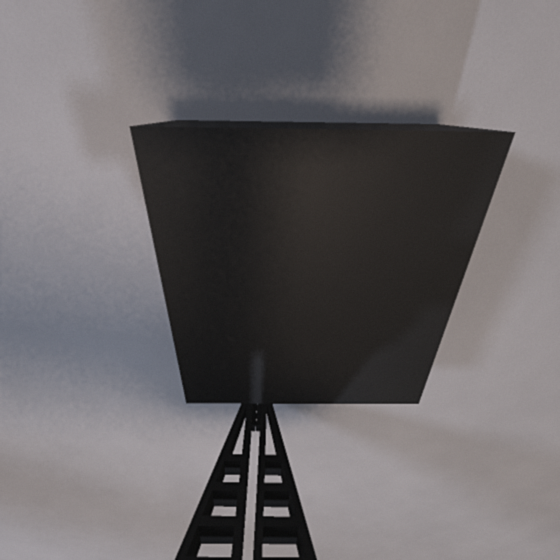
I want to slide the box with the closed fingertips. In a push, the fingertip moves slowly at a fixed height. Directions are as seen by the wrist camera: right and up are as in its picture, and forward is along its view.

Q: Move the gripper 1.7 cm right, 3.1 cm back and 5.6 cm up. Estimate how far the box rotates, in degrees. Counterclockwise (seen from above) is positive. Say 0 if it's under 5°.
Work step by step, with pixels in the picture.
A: The push goes from [257, 399] to [297, 279].
In the picture, it goes mostly up.
The center of mass is at [305, 270]. Projected to the push's height, it's at [303, 258].
The push's line passes through the center of mass.
Pushing up, through the center of mass, slides it with almost no turn.
Answer: 0
